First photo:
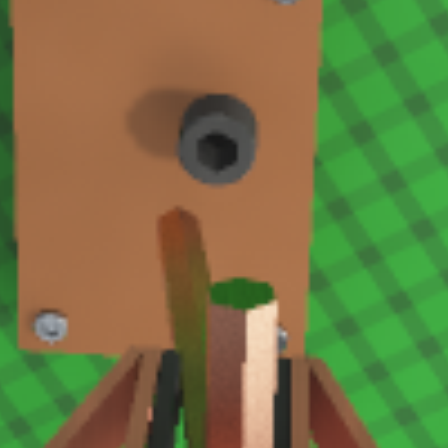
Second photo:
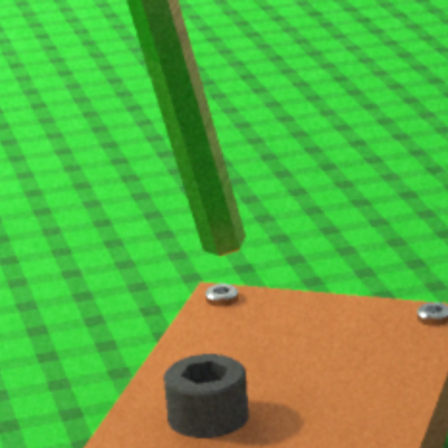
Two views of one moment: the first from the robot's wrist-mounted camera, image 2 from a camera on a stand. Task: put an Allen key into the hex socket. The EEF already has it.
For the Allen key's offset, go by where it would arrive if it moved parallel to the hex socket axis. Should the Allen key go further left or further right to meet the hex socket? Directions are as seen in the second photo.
left
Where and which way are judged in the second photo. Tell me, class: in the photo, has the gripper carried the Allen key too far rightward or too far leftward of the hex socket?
It has carried it too far rightward.
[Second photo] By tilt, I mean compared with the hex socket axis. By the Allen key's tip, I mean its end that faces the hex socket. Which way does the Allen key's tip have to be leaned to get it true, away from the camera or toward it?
Toward
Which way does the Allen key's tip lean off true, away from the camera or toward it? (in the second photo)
Away
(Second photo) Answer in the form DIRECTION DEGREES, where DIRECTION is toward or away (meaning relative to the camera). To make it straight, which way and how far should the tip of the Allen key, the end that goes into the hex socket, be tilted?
toward 4.6
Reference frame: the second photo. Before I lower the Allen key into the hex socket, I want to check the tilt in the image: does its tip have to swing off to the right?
No
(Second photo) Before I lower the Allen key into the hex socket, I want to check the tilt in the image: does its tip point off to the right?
Yes
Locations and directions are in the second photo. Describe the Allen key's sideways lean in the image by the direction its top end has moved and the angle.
Left, 10.9°
